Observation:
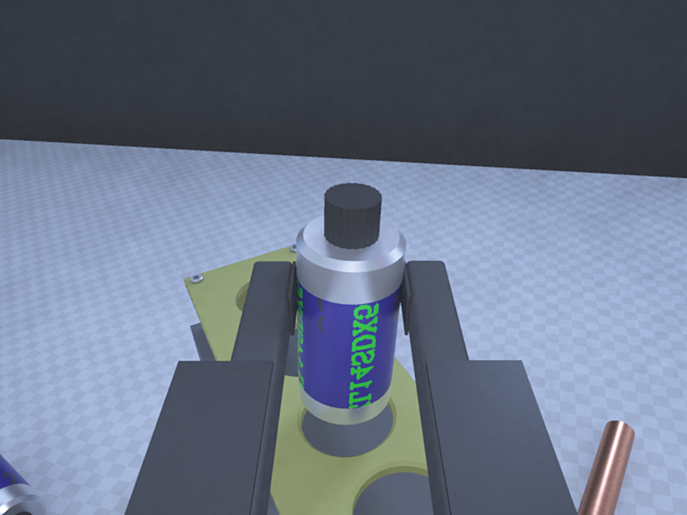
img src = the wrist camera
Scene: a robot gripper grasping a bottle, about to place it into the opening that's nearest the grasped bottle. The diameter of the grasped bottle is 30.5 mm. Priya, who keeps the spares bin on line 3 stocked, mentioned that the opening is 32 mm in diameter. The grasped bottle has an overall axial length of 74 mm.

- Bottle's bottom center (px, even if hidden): (344, 392)
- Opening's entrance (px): (346, 415)
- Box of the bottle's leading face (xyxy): [305, 364, 383, 423]
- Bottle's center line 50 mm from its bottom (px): (349, 270)
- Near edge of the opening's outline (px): (350, 453)
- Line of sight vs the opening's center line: 41 degrees
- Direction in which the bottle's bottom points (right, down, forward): [-0.03, 0.83, 0.55]
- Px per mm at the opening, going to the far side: 2.3
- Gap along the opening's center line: 10.1 mm
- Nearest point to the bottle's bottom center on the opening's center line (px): (344, 394)
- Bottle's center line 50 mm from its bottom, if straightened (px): (331, 270)
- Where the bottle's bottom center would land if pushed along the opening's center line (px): (346, 412)
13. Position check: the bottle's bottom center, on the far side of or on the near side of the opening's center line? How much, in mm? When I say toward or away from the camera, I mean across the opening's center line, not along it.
Far side, 1.0 mm
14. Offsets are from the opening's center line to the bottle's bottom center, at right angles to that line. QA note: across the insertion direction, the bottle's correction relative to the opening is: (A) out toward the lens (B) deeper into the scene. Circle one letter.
A
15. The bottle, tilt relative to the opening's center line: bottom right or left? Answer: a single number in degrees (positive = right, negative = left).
-6
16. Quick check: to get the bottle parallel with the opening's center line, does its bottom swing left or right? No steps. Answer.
Right
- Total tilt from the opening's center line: 6 degrees
